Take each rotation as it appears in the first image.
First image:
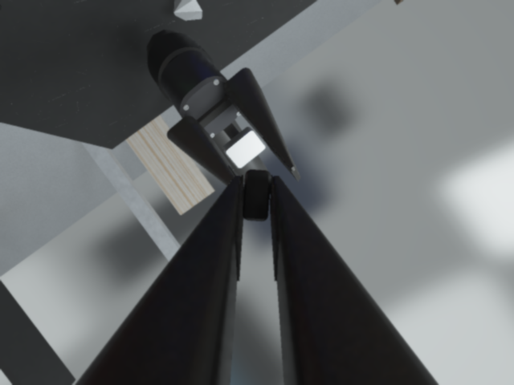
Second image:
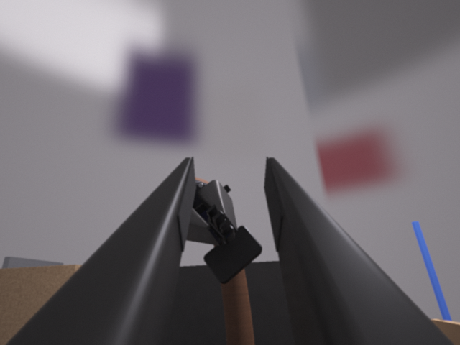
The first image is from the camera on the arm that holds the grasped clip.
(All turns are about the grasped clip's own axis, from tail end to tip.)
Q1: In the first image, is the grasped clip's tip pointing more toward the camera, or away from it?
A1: away
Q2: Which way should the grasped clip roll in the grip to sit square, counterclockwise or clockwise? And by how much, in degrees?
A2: counterclockwise, 4 deg
